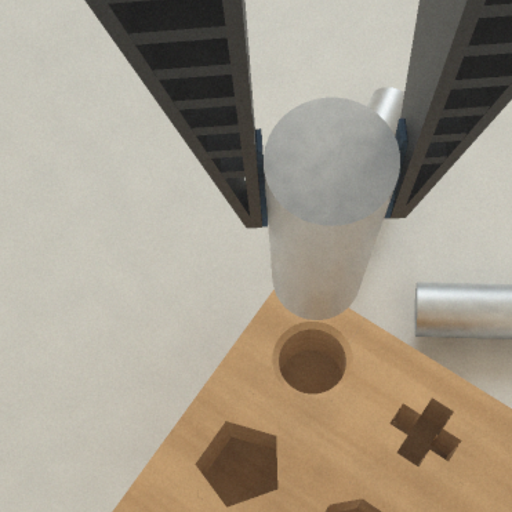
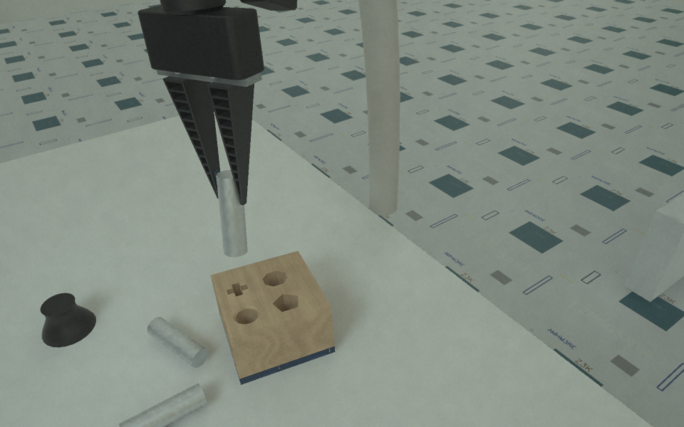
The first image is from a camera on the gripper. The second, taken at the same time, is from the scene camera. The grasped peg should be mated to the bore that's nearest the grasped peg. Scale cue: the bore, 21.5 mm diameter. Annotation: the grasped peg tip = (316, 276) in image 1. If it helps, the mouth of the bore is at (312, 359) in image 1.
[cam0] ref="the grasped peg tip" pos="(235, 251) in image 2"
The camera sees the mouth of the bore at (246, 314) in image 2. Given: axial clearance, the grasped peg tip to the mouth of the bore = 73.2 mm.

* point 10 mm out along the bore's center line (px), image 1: (313, 350)
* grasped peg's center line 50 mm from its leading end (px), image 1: (325, 207)
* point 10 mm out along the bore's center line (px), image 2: (245, 306)
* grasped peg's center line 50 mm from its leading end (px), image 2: (231, 198)
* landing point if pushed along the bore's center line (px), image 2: (248, 313)
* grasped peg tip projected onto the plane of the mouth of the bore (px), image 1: (310, 363)
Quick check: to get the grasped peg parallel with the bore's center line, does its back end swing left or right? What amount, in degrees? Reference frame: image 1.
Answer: left, 1°
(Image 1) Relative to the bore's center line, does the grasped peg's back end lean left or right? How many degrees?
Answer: right, 1°
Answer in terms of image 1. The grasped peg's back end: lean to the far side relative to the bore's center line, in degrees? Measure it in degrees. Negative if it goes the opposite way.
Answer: -8
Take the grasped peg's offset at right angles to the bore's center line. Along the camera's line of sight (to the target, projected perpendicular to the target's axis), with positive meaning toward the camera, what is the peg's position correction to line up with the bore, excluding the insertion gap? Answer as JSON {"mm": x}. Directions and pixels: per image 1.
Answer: {"mm": -1.4}
